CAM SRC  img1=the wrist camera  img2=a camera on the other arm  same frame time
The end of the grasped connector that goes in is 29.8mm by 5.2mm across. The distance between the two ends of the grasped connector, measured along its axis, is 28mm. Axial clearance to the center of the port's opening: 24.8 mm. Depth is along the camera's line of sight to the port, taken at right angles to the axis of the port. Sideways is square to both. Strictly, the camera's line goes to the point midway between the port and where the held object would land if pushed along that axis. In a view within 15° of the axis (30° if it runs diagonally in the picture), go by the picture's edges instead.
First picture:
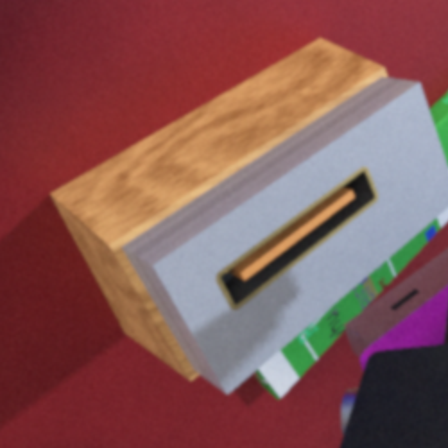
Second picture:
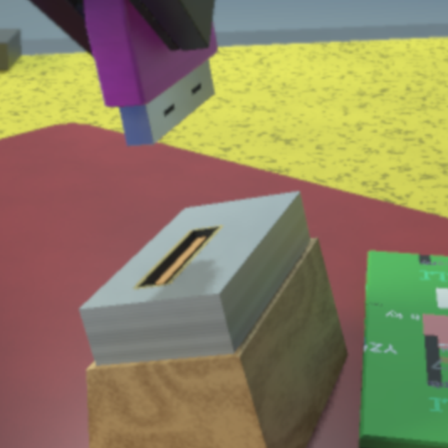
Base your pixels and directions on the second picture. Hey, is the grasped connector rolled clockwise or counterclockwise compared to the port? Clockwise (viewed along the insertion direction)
Clockwise

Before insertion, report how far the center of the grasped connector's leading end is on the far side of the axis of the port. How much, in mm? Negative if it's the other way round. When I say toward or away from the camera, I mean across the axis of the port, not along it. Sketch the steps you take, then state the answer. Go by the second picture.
The second picture: leading end at (173, 119), port at (180, 255)
The first picture: leading end at (426, 279), port at (303, 234)
Let g be the gap along the axis, d the offset away from the second picture's camera, and s the offset to the right in the second picture
s ≈ 5.0 mm
In the second picture it looks 24.3 mm out along the axis: 0.96 g + 0.28 d = 24.3
In the first picture it looks -0.7 mm across the axis (down is positive): -0.98 d + 0.21 s = -0.7
Solving: g = 24.8 mm, d = 1.8 mm
Final answer: 1.8

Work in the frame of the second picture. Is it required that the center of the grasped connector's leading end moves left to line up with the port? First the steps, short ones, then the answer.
Leading end at (173, 119), port at (180, 255)
Gap along the axis ≈ 24.8 mm
Pushed straight in, it lands at (205, 246)
Its miss has a component of 26.6 px right
Scale that way ≈ 5.29 px/mm
Offset = 26.6 / 5.29 = 5.0 mm
Final answer: Yes

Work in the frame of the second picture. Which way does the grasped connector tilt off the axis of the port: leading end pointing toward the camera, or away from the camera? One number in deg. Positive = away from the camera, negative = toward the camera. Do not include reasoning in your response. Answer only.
5

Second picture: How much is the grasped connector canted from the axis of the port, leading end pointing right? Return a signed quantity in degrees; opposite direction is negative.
-3

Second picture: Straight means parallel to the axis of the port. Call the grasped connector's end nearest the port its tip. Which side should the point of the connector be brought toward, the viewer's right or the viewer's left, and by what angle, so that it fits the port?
The viewer's right, 3°
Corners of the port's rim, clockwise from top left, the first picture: (219, 276), (364, 169), (375, 197), (235, 306)
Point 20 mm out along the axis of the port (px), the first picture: (380, 265)
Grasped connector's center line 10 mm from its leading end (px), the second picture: (163, 65)
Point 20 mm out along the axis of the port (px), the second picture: (154, 153)
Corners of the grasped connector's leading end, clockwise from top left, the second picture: (127, 147), (190, 96), (215, 94), (154, 145)
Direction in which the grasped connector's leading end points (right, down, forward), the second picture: [0.19, 0.89, 0.41]
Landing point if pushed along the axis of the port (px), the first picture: (328, 239)
